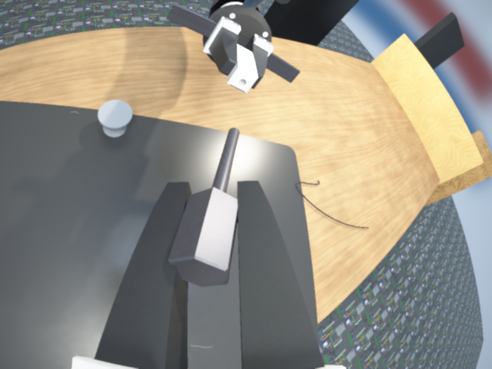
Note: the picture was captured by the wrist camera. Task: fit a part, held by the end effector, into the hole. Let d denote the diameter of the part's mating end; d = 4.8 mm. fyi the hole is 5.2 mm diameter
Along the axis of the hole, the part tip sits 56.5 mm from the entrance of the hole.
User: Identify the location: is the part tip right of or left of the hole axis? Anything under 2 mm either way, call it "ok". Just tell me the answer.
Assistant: left
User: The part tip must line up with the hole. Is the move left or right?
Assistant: right
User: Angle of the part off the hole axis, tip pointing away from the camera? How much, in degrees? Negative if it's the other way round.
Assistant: 8
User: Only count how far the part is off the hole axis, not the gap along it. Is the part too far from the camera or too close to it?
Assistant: Too close to the camera, by 4.7 mm.
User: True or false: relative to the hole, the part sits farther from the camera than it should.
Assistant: False
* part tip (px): x=234, y=132
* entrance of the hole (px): x=242, y=82
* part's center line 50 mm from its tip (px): x=209, y=226
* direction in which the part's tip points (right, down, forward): [0.10, -0.68, 0.73]
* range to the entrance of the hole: 15.4 cm
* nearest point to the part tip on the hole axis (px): x=246, y=140
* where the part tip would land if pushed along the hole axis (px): x=233, y=75
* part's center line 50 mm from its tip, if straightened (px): x=235, y=241
